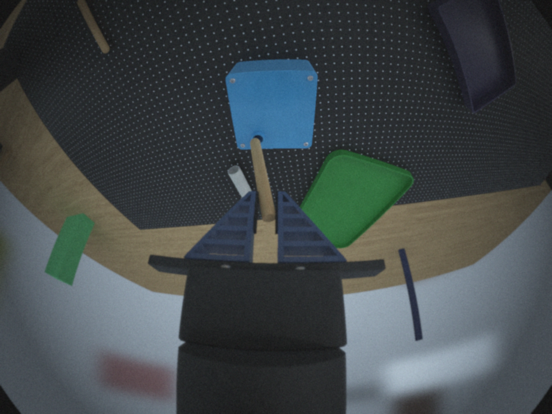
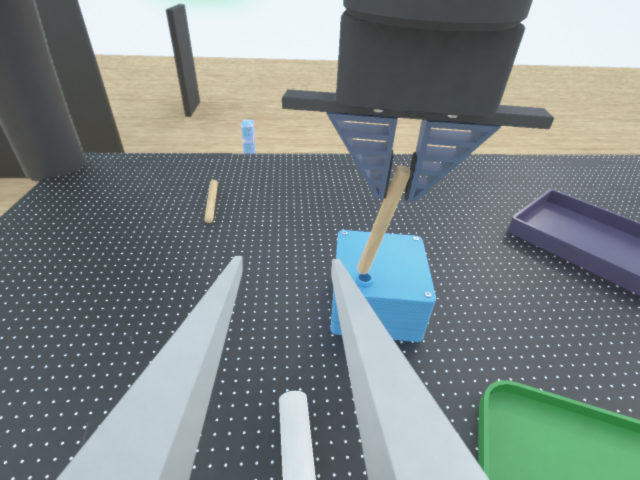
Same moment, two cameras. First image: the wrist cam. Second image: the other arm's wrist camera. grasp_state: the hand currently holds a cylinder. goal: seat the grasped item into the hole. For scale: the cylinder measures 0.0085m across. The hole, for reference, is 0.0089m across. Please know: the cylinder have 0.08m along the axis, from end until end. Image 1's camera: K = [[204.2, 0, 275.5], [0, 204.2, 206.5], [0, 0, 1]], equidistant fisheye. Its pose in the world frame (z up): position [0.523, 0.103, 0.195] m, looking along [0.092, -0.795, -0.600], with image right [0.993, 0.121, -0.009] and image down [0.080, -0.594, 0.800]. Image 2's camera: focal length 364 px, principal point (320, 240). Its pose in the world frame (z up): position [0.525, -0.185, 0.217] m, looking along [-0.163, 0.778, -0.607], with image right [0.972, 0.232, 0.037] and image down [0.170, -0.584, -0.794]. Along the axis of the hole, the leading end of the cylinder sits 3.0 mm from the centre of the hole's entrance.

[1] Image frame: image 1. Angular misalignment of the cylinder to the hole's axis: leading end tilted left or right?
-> Left

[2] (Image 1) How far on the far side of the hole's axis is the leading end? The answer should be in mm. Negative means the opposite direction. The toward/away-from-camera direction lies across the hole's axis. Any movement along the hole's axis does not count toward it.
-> -1

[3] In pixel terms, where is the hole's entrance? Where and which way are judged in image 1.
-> (257, 139)

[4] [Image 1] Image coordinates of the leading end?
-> (254, 140)

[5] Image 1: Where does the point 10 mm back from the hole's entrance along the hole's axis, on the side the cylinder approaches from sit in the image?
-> (257, 146)

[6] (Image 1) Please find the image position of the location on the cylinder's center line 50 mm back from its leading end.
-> (262, 181)

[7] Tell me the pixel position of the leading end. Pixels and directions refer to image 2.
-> (361, 272)

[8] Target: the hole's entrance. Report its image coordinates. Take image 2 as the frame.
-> (364, 277)

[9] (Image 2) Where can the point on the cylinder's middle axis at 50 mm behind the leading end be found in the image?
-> (386, 213)

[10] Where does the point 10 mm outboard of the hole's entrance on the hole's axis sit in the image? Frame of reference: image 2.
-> (366, 266)

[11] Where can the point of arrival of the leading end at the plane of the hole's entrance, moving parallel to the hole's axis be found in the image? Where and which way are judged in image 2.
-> (361, 275)

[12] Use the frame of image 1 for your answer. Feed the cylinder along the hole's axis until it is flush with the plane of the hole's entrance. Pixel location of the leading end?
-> (254, 138)
